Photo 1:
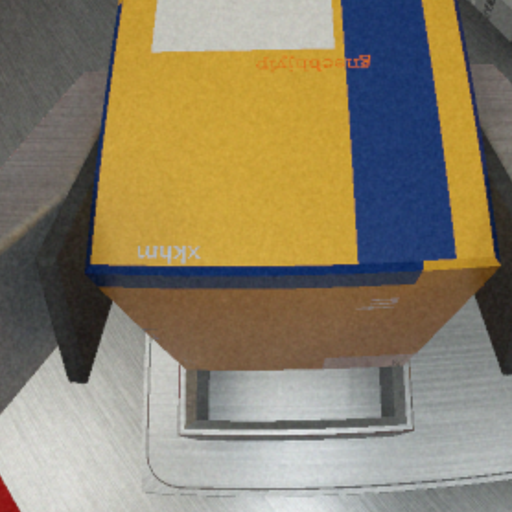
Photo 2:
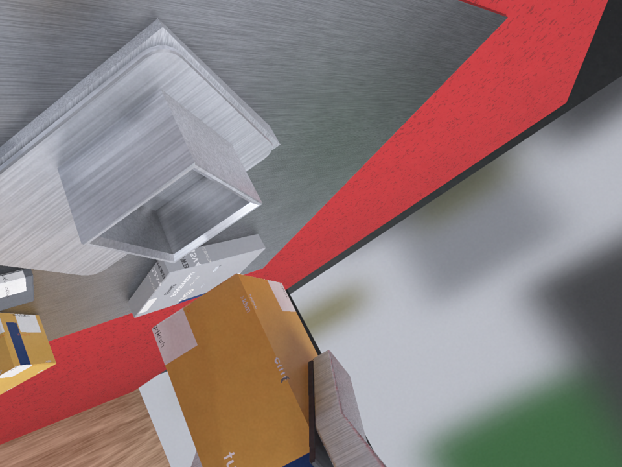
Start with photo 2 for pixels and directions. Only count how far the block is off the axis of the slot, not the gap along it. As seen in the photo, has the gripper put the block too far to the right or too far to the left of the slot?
It has put it too far to the right.
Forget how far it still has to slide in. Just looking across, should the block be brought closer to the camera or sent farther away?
closer
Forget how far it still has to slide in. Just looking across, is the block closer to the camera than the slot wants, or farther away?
farther away
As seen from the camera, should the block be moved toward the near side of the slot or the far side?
near
